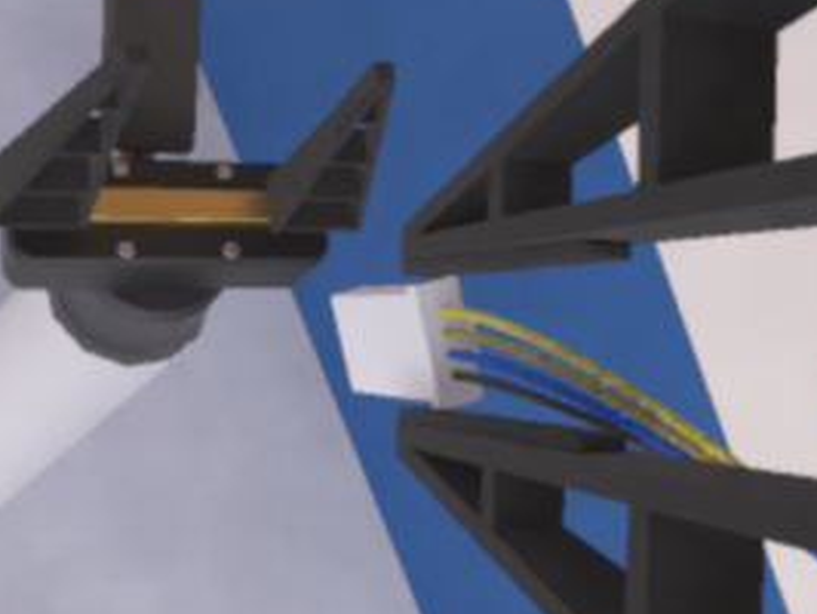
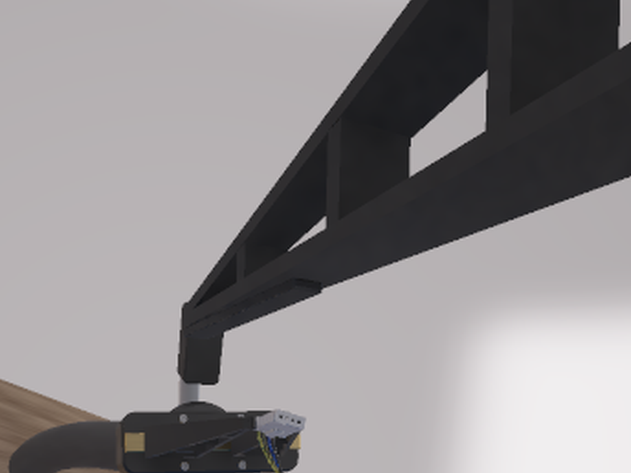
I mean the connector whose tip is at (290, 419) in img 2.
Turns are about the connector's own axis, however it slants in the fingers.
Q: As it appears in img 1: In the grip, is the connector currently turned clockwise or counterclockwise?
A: Counterclockwise
